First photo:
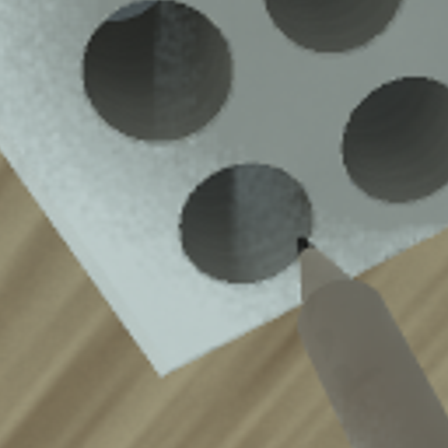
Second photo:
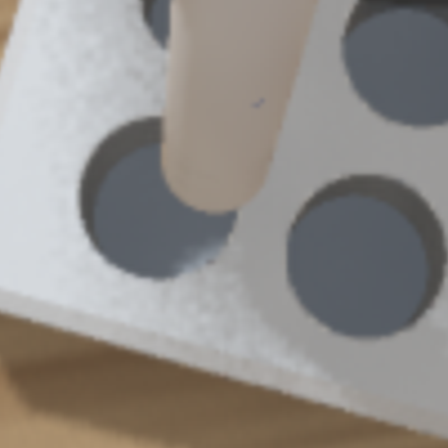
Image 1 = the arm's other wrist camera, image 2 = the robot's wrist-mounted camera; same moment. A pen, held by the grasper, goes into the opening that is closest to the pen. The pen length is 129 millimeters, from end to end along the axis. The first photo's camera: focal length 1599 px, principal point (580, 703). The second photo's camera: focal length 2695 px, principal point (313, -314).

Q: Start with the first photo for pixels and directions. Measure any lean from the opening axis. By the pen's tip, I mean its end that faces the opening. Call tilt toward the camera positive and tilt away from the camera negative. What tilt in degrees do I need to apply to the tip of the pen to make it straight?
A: +5.3°
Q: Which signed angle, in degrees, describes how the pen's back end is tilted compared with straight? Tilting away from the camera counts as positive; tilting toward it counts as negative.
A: -5.3°
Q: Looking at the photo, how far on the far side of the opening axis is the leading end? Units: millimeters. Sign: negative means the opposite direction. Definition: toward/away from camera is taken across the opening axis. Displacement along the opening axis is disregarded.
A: -1
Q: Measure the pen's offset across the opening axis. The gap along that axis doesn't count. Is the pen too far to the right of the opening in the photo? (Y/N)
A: Y
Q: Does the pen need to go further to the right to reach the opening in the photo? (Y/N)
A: N
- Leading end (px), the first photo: (301, 240)
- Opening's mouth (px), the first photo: (248, 226)
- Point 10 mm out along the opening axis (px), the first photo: (272, 280)
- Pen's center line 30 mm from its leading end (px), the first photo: (381, 396)
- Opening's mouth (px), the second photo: (159, 196)
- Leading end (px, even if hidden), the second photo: (210, 191)
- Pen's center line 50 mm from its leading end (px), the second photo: (230, 72)
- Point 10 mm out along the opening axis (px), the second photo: (155, 188)
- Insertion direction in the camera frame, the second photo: [-0.03, 0.26, 0.97]
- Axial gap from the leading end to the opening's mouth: 8 mm
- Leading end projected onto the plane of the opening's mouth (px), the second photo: (211, 198)
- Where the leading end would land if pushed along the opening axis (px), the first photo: (281, 199)
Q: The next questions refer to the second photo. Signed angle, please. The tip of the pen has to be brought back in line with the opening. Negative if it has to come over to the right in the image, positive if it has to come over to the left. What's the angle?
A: -2.1°
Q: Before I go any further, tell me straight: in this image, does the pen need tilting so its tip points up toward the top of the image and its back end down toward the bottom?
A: Yes
